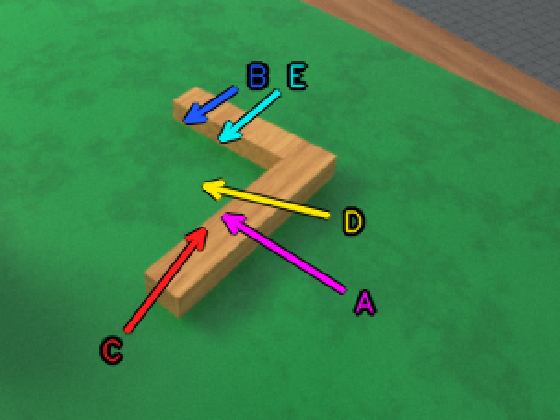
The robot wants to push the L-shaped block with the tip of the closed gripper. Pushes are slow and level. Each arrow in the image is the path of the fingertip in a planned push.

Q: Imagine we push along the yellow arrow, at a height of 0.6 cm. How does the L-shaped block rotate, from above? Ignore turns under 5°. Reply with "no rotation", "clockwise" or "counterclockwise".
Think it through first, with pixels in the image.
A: The push goes from (327, 215) to (205, 186).
In the image, it goes mostly left.
The center of mass is at (243, 178).
The push's line passes below the center of mass.
Pushing left, below the center of mass, turns it clockwise.
Answer: clockwise
